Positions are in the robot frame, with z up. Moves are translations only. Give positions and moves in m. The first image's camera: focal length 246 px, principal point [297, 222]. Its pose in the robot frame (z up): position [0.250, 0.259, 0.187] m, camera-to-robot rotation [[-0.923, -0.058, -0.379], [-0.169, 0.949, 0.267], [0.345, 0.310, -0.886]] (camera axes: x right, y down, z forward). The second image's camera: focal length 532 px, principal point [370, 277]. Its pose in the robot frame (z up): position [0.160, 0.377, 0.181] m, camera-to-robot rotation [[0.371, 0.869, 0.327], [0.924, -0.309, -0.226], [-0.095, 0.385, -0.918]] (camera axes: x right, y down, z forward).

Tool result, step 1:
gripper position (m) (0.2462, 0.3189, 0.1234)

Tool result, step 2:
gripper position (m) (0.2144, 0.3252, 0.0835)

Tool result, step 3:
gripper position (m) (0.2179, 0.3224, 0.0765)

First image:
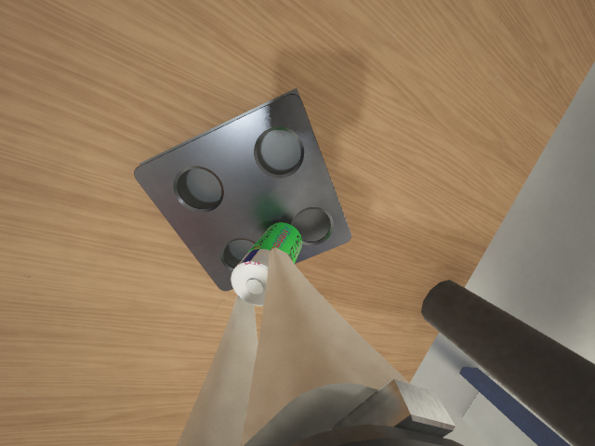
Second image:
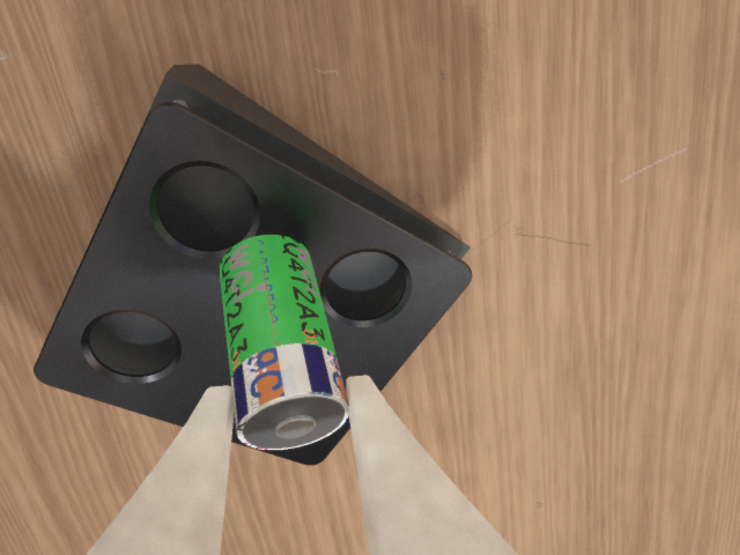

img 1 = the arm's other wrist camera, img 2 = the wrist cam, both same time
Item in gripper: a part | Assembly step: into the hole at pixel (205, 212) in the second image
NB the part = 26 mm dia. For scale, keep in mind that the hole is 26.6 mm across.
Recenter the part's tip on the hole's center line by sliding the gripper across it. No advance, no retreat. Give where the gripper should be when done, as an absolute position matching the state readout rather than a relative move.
(0.1995, 0.3138, 0.0823)
